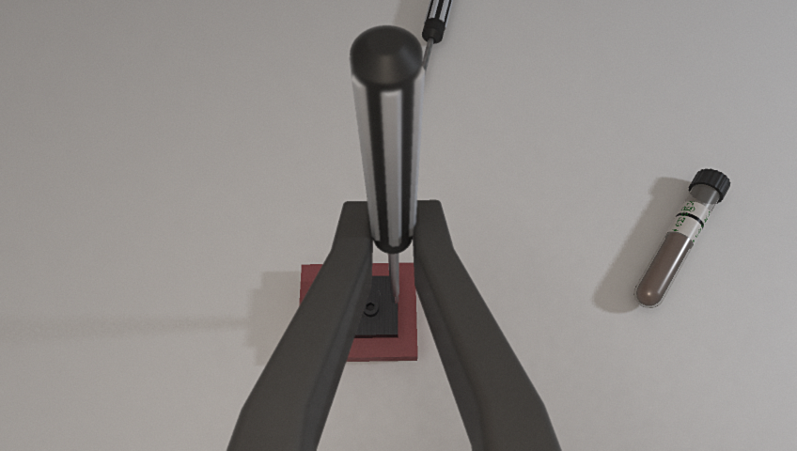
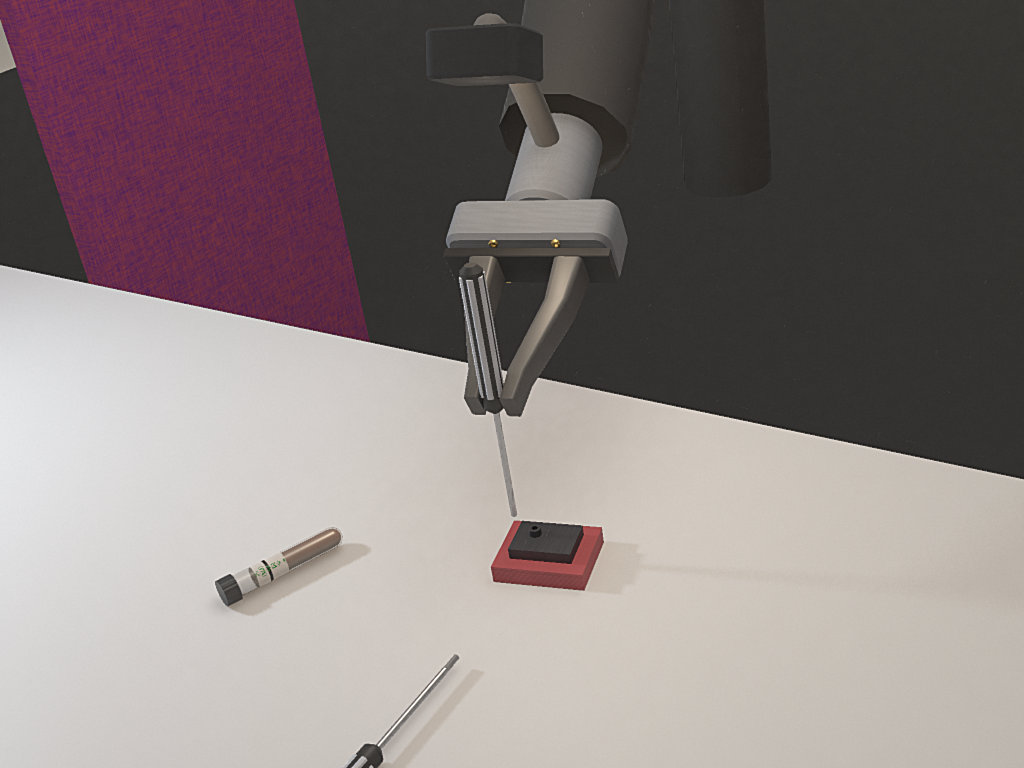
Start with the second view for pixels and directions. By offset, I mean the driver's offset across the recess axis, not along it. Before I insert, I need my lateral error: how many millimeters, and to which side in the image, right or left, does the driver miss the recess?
9.3 mm, left

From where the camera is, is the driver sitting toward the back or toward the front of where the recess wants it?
back

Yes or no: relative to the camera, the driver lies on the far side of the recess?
Yes

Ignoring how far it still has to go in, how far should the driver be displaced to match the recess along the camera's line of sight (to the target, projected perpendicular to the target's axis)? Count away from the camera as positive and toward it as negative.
-3.4 mm
